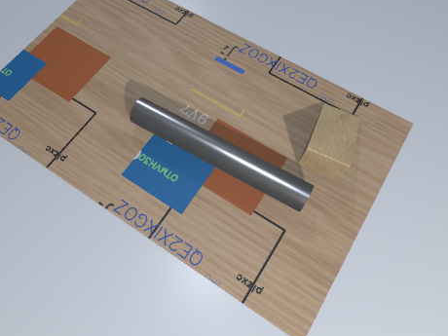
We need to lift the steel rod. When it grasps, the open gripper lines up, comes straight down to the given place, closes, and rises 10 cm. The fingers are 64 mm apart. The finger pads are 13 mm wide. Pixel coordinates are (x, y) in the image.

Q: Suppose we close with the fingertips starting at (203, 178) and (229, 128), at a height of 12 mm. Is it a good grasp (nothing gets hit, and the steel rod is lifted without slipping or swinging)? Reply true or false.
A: true
